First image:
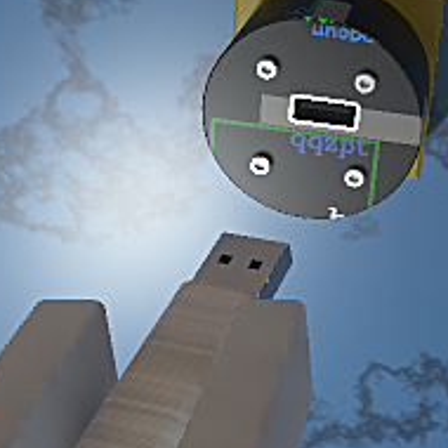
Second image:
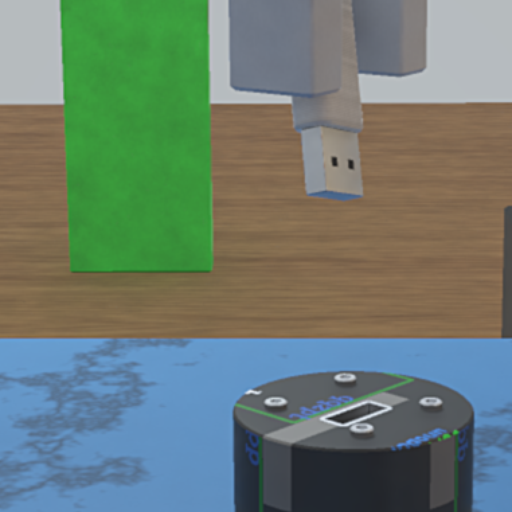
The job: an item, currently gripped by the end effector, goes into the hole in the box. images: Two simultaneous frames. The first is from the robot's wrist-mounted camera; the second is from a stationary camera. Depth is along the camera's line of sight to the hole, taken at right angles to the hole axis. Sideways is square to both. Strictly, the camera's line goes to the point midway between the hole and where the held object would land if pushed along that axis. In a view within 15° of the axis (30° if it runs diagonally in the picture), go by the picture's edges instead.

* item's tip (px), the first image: [258, 246]
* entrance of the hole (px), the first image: [324, 112]
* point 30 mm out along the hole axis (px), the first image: [296, 181]
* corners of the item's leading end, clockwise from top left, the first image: [222, 231], [289, 242], [294, 261], [228, 249]
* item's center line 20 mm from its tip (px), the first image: [200, 341]
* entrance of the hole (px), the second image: [356, 413]
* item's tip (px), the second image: [335, 196]
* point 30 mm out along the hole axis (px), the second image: [356, 250]
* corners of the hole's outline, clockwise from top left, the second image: [323, 419], [368, 402], [388, 408], [343, 425]
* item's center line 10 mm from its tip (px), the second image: [330, 141]
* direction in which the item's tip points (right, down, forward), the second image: [0.09, 0.99, -0.14]
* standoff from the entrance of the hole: 37.8 mm
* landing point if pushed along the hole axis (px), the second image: [335, 397]
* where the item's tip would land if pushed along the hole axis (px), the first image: [299, 149]
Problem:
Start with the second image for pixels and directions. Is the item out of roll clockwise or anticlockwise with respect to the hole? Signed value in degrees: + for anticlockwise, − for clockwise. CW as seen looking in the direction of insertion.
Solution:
+9
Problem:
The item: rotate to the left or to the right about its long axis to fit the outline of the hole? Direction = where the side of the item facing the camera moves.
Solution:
left
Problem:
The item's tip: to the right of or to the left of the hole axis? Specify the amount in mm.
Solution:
3.7 mm left
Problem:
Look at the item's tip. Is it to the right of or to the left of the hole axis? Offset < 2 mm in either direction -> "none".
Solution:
left
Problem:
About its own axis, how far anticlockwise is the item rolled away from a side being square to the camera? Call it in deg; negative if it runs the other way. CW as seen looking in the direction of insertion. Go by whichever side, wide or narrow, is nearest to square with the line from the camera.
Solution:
-33
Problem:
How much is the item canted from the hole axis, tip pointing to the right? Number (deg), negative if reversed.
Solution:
+5
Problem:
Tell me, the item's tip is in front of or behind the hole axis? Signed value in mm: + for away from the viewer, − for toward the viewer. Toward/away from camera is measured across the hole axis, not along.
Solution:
+9.0
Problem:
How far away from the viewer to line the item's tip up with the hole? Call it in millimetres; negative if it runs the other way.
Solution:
-9.0
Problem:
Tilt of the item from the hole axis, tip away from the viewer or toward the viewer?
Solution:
toward
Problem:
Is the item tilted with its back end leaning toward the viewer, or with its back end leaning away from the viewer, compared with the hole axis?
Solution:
away
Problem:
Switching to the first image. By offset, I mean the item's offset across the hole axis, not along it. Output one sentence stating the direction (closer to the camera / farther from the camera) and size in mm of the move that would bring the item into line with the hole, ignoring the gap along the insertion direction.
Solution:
Move it 9.6 mm closer to the camera.
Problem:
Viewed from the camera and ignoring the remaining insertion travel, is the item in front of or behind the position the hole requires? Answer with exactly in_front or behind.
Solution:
behind
